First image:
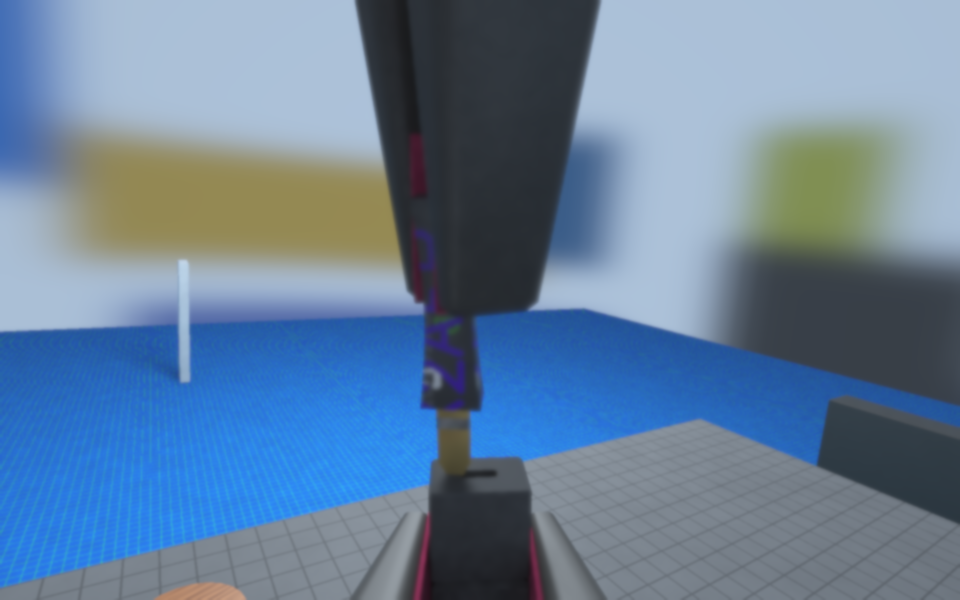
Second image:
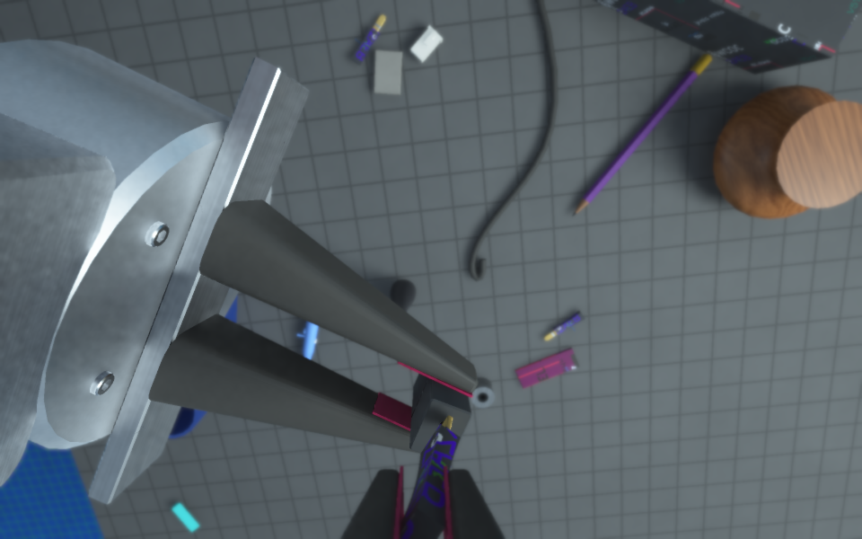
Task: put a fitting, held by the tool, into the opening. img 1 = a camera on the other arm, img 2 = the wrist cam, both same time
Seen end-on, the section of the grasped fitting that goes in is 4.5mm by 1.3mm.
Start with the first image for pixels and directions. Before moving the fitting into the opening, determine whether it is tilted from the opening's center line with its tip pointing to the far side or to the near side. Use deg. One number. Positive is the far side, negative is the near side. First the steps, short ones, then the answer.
If it were straight, the fitting would be seen about 62° from end-on
It's seen about 52° from end-on
Its back end leans 62 - 52 = 10° to the near side, so its tip points to the far side
So: 10
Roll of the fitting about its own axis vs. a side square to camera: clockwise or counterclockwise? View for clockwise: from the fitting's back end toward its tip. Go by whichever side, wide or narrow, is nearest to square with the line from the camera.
Clockwise
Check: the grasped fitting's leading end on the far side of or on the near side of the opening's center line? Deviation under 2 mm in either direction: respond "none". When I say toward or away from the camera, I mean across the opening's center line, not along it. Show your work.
The first image: tip at (454,472), opening at (478,473)
The second image: tip at (446,420), opening at (440,432)
Let g be the gap along the axis, d the offset away from the first image's camera, and s the offset to the right in the first image
s ≈ -3.3 mm
In the first image it looks 0.1 mm out along the axis: 0.88 g + 0.48 d + 0.01 s = 0.1
In the second image it looks 1.5 mm across the axis (right is positive): 0.89 d - 0.46 s = 1.5
Solving: g = 0.2 mm, d = 0.0 mm
So: none
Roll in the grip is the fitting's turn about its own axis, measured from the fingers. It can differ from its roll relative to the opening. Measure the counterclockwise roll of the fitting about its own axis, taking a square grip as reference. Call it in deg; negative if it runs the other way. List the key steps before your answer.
Across its tip, its midline runs from (445,472) to (464,473)
Square in the fingers, that would run from (446,475) to (463,470)
So it's rolled about 31° clockwise
So: -31
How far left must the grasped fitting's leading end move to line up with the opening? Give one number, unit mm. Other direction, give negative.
-3.3
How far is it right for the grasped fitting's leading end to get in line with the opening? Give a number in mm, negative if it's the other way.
3.3
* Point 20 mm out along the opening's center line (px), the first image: (478,333)
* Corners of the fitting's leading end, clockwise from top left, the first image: (446,470), (464,471), (463,474), (445,473)
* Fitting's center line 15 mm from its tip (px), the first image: (452,376)
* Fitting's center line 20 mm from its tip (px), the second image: (434,469)
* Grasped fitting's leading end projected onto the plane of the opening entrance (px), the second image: (446,419)
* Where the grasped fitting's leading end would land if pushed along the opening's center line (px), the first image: (454,474)
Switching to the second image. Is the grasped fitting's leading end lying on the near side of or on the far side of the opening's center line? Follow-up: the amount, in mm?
2.9 mm to the near side
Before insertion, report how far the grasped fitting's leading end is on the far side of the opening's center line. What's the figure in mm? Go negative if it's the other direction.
-2.9
